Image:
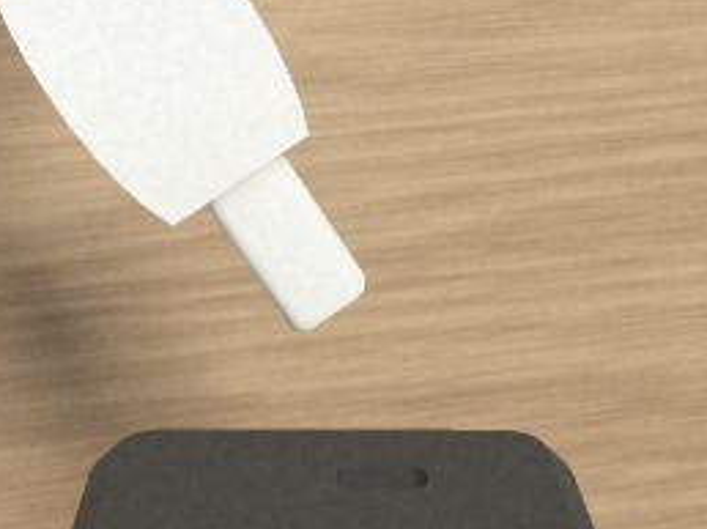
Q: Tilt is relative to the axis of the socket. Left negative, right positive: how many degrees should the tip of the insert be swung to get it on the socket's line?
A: -32°
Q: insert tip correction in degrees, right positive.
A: -32
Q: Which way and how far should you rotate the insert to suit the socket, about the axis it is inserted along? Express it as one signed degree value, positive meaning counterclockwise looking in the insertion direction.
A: -9°
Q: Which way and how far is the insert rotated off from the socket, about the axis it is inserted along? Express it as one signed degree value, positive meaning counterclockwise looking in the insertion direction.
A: +9°
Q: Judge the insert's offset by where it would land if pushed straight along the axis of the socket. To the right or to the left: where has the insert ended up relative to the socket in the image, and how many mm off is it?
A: To the left, 3.8 mm
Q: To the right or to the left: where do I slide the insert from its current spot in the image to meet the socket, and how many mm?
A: To the right, 3.8 mm
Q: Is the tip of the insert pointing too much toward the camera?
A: No
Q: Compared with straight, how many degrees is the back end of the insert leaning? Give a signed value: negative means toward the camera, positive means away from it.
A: -9°
